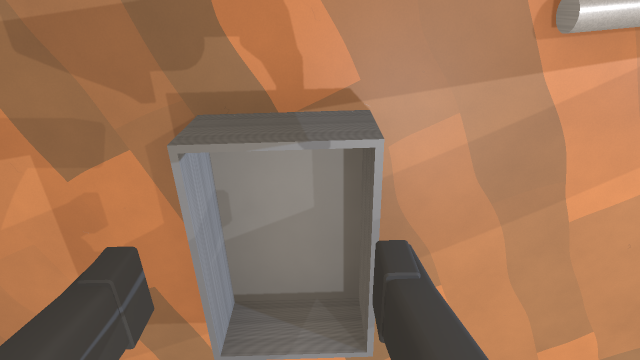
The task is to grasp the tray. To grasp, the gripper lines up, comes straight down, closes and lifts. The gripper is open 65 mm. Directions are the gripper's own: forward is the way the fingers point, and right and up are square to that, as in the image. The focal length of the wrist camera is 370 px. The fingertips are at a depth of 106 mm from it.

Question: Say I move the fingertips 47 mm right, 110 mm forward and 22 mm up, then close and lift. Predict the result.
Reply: A finger hits the tray on the way in.

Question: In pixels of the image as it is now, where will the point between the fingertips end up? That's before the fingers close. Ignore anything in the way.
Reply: (372, 101)

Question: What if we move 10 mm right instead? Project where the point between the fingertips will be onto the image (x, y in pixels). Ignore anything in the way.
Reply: (293, 275)

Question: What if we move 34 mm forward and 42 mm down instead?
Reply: (280, 300)
